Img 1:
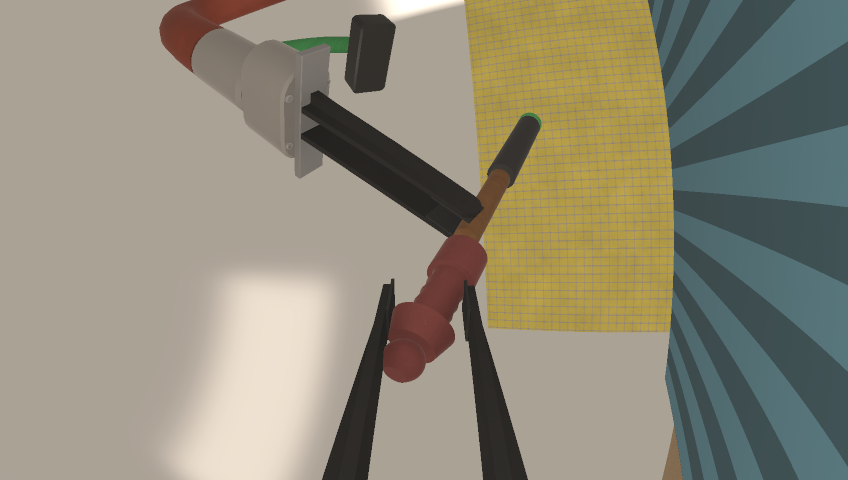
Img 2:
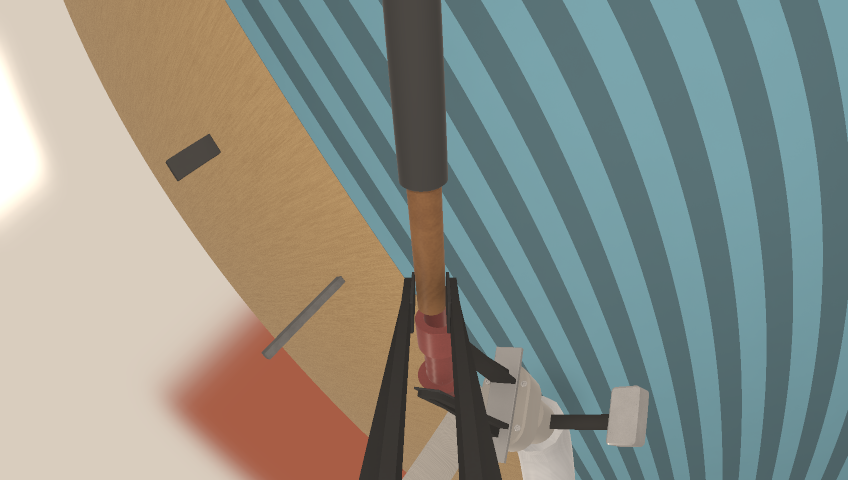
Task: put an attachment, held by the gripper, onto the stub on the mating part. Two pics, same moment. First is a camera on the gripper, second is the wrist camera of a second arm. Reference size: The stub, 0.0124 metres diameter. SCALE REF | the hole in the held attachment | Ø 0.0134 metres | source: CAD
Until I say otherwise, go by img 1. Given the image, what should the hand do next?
Shift the attachment 3 mm to the left and 3 mm further from the camera. Then slide it straight on.
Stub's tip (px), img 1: (464, 241)
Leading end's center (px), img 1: (465, 253)
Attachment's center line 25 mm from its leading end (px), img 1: (443, 291)
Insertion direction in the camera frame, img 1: [0.40, -0.60, 0.69]
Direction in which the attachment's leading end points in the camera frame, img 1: [0.41, -0.59, 0.70]
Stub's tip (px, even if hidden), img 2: (432, 307)
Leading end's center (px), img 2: (438, 317)
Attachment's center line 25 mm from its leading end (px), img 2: (440, 351)
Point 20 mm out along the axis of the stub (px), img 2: (434, 337)
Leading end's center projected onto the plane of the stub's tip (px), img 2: (437, 302)
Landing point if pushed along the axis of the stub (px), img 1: (472, 241)

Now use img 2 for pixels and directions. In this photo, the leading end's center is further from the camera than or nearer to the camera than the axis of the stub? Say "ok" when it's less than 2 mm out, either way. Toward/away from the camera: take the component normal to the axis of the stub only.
Further
